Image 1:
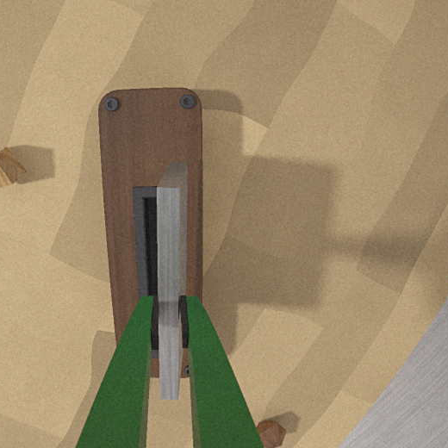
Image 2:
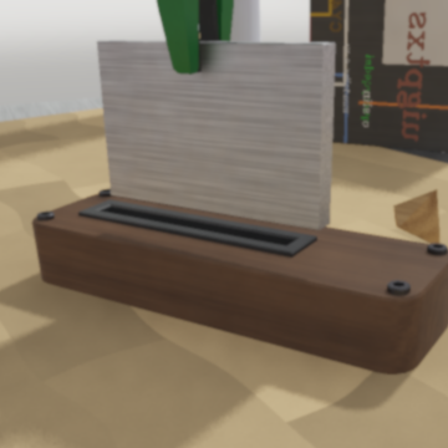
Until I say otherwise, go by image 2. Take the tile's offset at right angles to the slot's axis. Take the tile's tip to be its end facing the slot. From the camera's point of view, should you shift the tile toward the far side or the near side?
The far side
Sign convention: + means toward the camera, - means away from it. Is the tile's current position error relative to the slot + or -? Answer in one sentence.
The error is +.
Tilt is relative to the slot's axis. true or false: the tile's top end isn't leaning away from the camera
false
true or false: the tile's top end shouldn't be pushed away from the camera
true
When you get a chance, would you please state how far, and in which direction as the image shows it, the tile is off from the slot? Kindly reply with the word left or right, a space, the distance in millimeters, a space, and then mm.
right 6.4 mm
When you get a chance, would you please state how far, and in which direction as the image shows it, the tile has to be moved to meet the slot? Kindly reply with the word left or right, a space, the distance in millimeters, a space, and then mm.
left 6.4 mm
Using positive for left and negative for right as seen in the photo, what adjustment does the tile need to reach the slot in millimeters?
+6.4 mm
